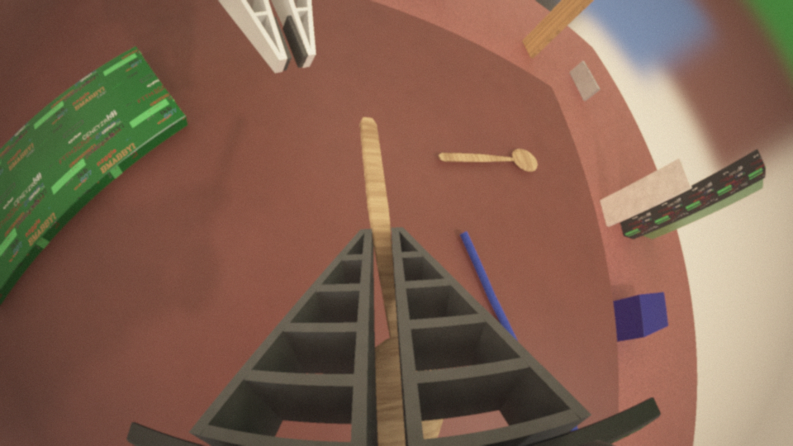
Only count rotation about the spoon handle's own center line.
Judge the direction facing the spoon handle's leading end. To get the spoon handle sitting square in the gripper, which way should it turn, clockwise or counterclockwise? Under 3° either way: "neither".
Clockwise

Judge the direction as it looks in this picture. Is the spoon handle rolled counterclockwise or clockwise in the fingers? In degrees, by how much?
18° clockwise

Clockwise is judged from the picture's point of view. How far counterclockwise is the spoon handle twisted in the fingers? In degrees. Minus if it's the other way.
-18

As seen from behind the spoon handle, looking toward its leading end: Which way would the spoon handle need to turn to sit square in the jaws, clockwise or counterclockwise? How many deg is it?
18° counterclockwise
